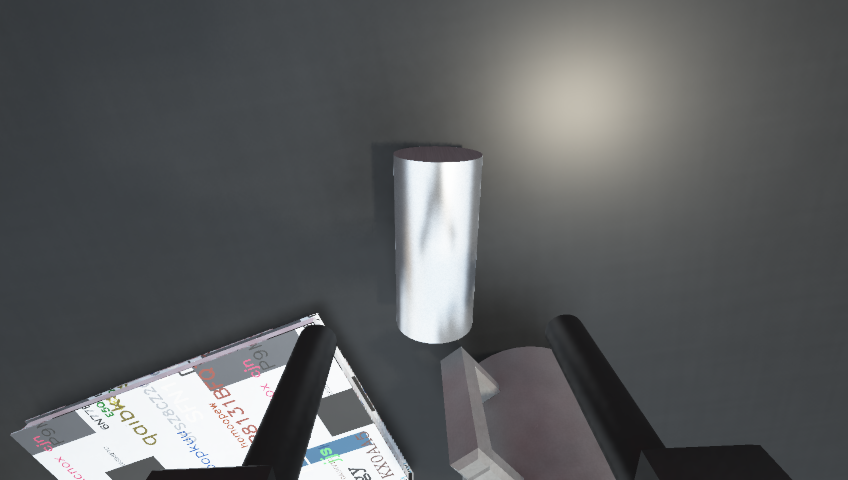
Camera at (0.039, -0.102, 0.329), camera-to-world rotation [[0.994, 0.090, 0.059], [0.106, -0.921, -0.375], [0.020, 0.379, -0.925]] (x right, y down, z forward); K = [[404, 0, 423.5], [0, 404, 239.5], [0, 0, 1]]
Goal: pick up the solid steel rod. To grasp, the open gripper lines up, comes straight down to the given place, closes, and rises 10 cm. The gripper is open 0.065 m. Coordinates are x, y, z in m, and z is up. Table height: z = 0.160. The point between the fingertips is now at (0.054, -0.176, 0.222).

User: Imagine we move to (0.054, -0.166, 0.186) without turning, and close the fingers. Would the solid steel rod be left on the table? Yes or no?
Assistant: Yes

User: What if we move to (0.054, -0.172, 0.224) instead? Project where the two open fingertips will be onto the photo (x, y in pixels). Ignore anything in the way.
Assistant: (337, 330) and (548, 321)
